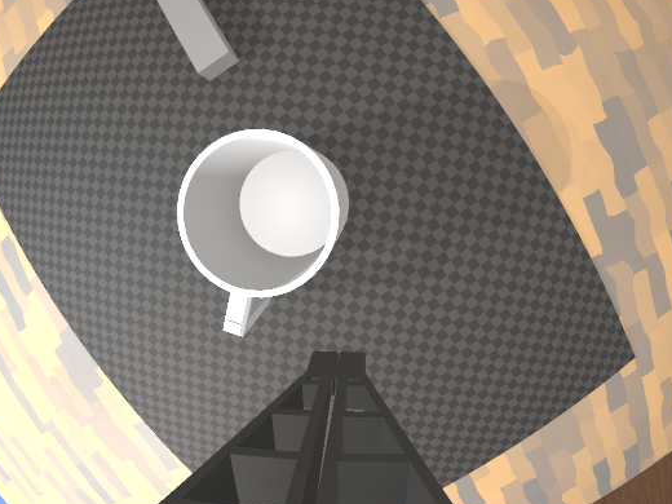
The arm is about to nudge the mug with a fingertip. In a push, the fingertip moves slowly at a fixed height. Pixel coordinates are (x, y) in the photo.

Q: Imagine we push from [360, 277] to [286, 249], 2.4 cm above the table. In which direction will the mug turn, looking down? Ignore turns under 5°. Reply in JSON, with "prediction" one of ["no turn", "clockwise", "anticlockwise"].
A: {"prediction": "clockwise"}

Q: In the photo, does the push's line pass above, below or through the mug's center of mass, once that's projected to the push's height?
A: Below it

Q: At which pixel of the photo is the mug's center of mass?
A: [276, 217]

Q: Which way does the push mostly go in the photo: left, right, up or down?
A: left
